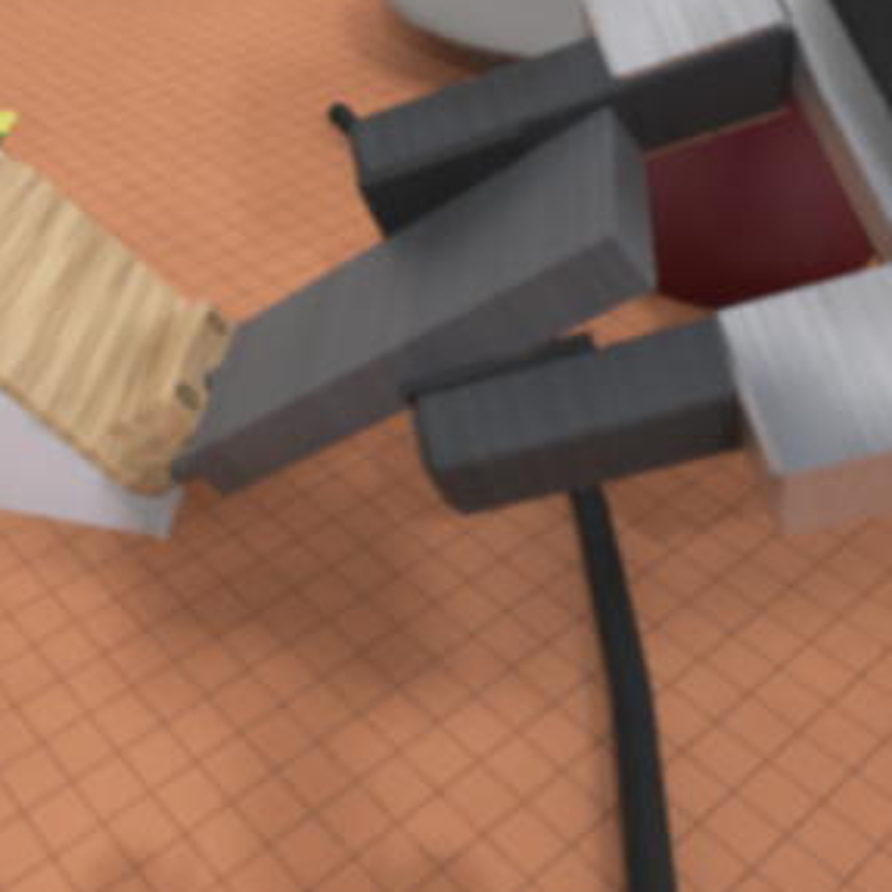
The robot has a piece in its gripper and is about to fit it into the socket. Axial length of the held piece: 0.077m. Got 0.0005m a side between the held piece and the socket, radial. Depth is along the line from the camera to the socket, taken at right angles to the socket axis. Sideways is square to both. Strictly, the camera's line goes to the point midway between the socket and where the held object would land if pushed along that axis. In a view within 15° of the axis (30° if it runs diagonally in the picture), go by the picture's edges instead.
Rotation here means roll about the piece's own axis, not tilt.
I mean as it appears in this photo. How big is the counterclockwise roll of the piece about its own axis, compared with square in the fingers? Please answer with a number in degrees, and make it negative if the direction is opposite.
-29

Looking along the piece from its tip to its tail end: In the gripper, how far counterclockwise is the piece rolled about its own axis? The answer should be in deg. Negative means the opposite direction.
29
